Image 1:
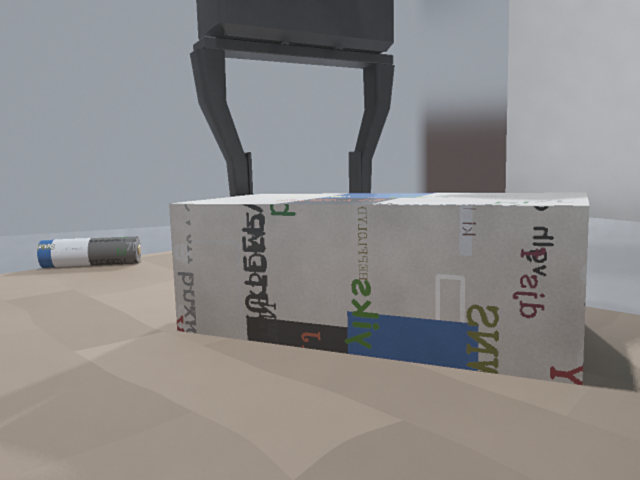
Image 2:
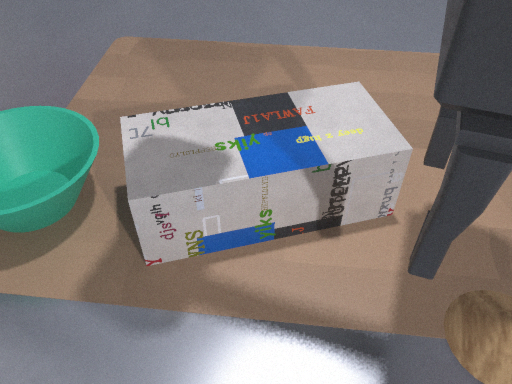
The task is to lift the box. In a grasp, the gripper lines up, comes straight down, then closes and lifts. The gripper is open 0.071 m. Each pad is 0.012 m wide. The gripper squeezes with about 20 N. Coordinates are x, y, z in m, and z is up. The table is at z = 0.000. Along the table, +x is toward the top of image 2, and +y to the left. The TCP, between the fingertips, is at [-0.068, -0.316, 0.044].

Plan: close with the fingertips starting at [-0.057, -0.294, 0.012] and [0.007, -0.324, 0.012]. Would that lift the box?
No.
